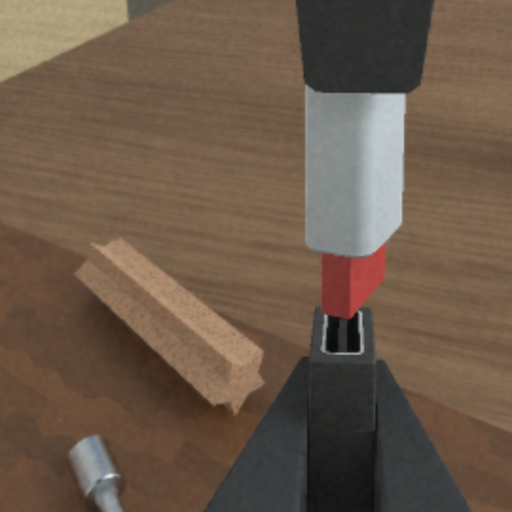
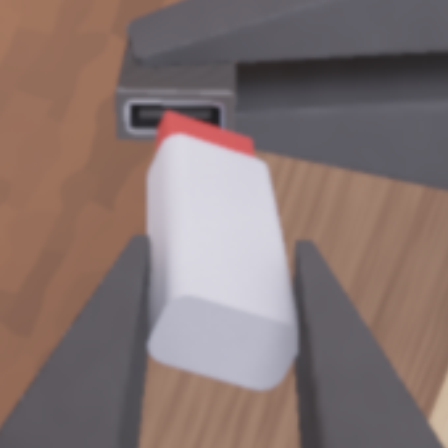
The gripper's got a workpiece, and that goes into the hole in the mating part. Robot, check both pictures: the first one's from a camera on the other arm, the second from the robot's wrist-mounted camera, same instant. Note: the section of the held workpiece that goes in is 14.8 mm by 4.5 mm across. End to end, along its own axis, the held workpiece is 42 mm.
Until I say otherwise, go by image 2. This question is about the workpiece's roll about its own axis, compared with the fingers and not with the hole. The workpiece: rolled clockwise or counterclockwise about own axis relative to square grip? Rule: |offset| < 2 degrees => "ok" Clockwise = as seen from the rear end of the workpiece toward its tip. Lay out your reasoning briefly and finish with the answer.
Across its tip, its midline runs from (161, 121) to (246, 150)
Square in the fingers, that would run from (157, 137) to (250, 135)
So it's rolled about 22° clockwise
=> Clockwise
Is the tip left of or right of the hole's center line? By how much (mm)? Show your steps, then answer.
Tip at (204, 136), hole at (174, 117)
Gap along the axis ≈ 7.8 mm
Pushed straight in, it lands at (205, 109)
Its miss has a component of 30.1 px right
Scale that way ≈ 5.95 px/mm
Offset = 30.1 / 5.95 = 5.1 mm
=> 5.1 mm right
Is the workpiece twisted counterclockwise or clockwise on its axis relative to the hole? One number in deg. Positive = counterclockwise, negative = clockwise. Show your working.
Across its tip, its midline runs from (161, 121) to (246, 150)
Matched to the hole, that would run from (157, 137) to (250, 135)
So it's rolled about 22° clockwise
=> -22
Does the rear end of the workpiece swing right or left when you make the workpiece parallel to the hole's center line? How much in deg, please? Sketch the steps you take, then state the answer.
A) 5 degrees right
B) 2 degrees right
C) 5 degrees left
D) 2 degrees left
Tip at (204, 136)
30 mm back along its center line: (217, 271)
If it were straight, that would be at (197, 270)
The difference has a component of 20.6 px right
At about 7.8 px/mm, that's 20.6 / 7.8 = 2.6 mm
Its rear end leans asin(2.6 / 30) = 5° that way, so its tip points left
=> C
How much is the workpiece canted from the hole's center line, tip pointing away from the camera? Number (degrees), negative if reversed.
0
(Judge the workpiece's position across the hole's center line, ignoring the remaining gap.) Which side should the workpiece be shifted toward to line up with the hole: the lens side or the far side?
the far side
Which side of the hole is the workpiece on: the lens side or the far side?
the lens side
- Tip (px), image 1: (354, 295)
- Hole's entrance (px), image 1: (343, 330)
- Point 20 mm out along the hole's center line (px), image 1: (345, 207)
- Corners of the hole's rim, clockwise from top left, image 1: (327, 310), (358, 311), (360, 353), (324, 352)
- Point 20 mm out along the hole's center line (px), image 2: (166, 192)
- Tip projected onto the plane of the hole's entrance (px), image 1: (353, 345)
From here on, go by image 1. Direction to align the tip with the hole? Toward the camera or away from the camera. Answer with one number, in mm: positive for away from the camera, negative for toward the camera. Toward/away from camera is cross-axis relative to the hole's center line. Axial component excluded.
5.2
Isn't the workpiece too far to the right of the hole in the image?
Yes
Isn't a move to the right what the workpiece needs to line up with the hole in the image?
No
